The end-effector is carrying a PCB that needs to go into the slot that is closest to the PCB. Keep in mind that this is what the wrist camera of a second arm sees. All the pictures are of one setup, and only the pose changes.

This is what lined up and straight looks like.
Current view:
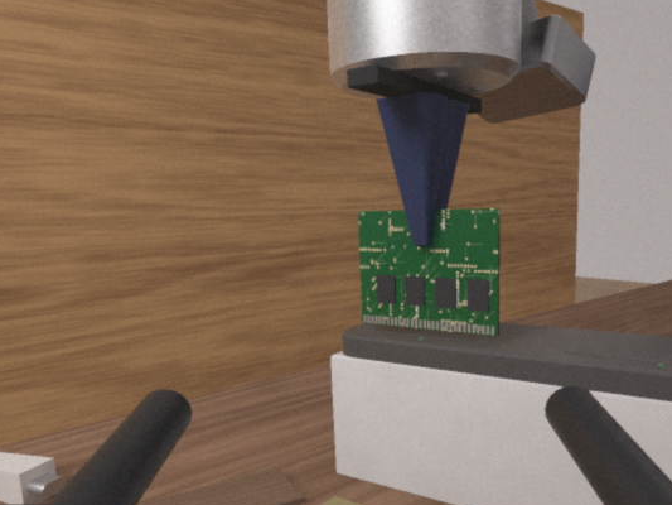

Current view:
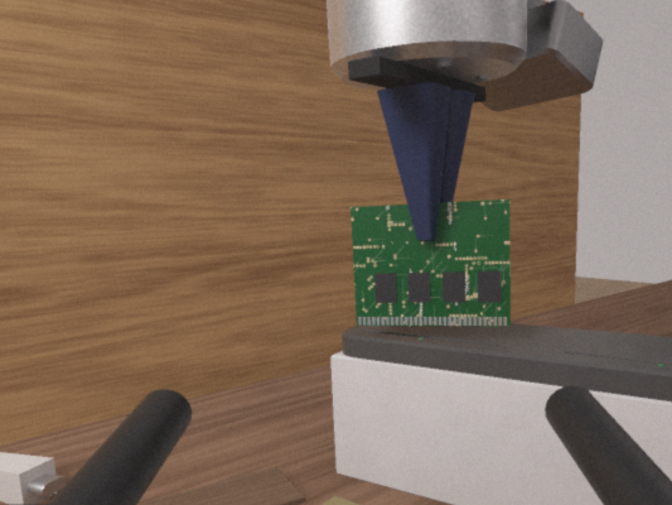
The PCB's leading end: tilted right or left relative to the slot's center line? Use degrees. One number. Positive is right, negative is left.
1
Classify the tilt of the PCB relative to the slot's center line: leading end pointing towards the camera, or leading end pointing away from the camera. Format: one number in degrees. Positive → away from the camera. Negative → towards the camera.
-1
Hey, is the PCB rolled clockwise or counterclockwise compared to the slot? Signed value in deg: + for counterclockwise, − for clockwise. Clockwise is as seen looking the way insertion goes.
18
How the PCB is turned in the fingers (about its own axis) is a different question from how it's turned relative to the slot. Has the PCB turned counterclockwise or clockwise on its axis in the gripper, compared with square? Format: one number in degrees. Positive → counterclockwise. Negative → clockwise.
18
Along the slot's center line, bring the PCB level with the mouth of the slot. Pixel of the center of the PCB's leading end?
(431, 340)

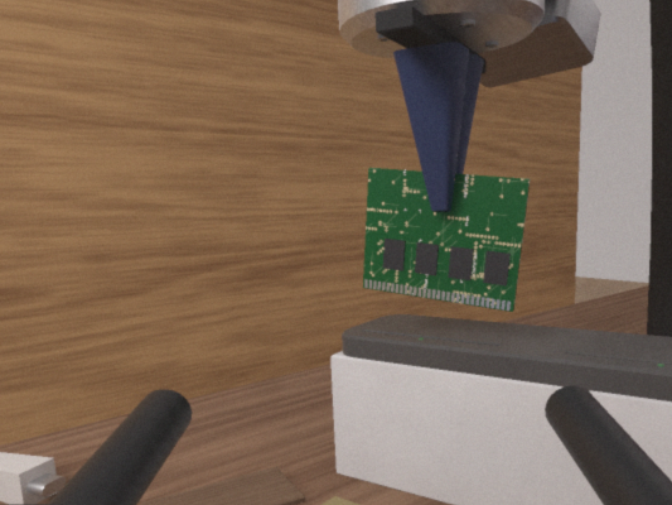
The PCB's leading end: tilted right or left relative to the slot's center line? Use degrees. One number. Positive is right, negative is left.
-5
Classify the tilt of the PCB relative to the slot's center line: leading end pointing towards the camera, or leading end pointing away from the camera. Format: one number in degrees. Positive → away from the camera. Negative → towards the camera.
5
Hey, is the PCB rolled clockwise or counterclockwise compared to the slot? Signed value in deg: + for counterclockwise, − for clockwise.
8
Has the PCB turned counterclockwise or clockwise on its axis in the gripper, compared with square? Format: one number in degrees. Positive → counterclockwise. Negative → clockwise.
0
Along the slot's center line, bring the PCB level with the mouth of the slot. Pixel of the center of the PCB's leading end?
(435, 341)

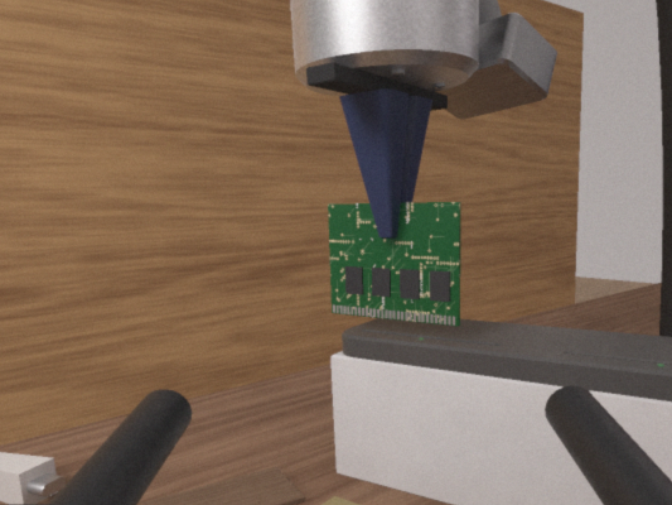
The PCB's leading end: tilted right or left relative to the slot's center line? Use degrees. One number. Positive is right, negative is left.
-1
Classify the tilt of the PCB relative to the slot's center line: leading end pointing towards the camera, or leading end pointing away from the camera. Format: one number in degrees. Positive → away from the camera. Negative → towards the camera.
0
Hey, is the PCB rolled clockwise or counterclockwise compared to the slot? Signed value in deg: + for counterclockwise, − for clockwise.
0
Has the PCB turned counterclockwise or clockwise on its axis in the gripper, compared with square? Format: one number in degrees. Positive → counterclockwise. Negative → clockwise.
0
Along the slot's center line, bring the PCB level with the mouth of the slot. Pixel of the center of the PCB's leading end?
(392, 333)

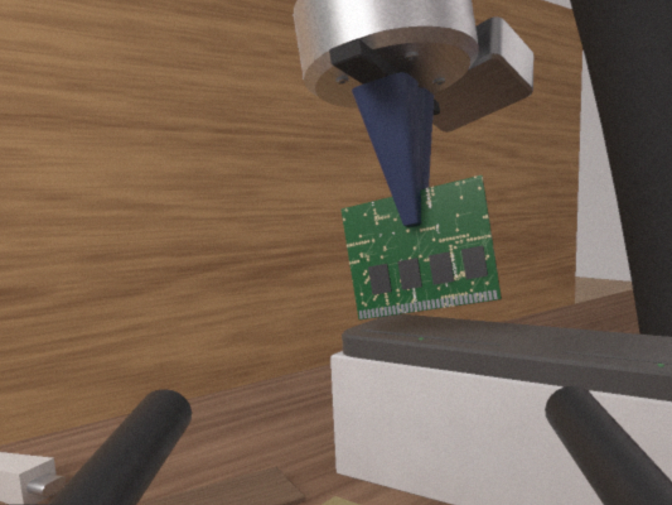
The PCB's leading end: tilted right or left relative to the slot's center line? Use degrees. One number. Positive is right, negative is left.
8
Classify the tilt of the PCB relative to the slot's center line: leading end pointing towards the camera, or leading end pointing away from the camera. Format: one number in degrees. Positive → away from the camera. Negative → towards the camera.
-9
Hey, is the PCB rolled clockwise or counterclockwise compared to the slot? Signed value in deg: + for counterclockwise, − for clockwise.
8
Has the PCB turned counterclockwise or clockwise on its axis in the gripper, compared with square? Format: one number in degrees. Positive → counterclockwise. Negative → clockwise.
-1
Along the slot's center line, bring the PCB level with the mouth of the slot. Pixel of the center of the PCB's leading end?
(426, 337)

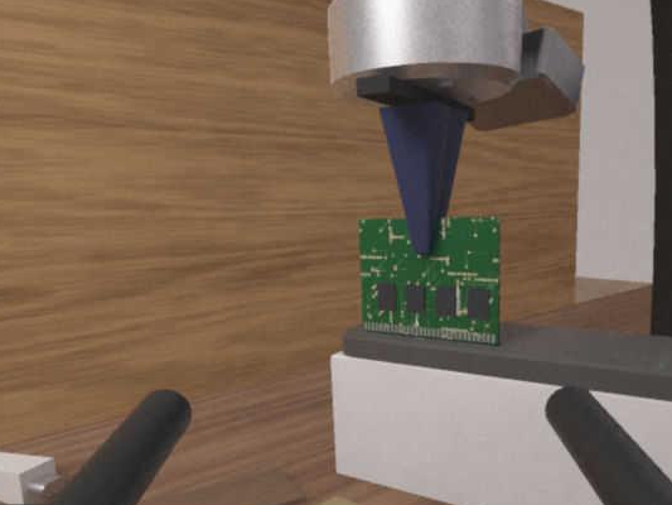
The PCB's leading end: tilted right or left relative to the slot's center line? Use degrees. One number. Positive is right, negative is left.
0
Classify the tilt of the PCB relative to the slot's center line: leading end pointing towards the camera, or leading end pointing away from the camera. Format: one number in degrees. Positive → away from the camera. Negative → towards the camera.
0
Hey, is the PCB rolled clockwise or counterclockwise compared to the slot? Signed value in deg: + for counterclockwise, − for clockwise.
0
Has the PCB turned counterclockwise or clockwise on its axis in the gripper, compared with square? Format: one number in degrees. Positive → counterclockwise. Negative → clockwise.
-5
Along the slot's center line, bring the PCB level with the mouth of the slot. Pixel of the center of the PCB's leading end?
(426, 337)

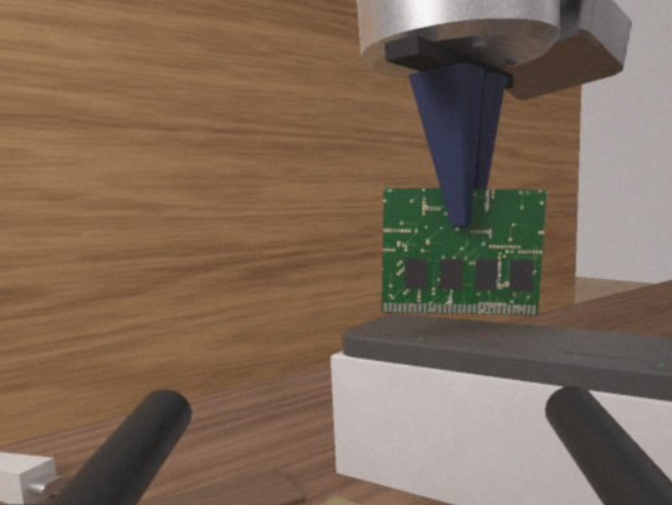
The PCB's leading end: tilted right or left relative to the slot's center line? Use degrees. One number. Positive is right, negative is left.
-3
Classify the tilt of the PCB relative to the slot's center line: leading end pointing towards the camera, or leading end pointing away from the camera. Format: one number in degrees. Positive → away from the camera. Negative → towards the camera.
-1
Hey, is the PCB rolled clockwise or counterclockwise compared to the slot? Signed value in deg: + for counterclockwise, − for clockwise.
32
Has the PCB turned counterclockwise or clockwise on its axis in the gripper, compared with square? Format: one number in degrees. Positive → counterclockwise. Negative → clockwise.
32
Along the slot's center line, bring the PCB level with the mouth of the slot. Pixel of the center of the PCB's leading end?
(459, 340)

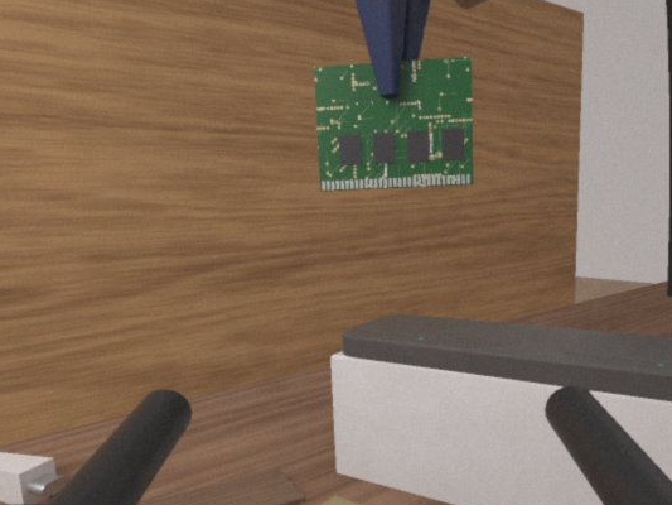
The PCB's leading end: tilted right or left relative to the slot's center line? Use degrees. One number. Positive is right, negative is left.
0
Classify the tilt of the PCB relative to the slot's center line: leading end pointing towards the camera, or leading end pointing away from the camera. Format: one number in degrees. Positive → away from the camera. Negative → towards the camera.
-2
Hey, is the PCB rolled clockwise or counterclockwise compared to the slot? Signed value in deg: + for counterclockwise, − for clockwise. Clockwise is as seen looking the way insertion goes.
26
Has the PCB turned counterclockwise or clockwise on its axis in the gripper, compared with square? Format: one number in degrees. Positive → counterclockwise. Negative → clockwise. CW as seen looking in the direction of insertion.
26
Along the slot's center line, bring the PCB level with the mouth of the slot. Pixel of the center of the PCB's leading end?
(399, 333)
